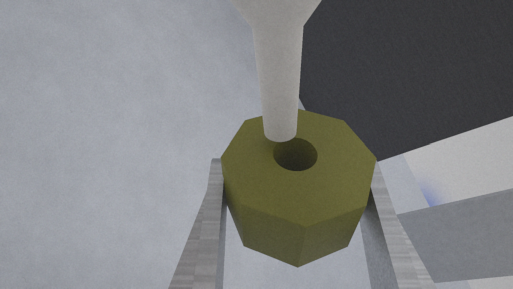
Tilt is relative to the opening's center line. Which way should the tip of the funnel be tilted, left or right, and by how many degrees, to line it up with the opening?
Left, 5 degrees

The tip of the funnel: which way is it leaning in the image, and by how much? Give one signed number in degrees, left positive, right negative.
-5°

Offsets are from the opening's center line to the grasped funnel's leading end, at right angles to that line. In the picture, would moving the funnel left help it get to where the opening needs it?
No

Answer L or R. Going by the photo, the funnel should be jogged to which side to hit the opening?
R

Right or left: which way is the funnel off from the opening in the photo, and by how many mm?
Left, 5 mm

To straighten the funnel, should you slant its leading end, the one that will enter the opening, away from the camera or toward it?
away

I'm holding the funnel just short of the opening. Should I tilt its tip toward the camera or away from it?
Away from the camera.

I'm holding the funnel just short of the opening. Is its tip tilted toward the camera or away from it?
Toward the camera.

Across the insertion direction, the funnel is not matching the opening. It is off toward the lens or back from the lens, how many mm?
Back from the lens, 4 mm.

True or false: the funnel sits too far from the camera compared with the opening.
True

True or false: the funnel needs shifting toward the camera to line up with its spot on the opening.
True
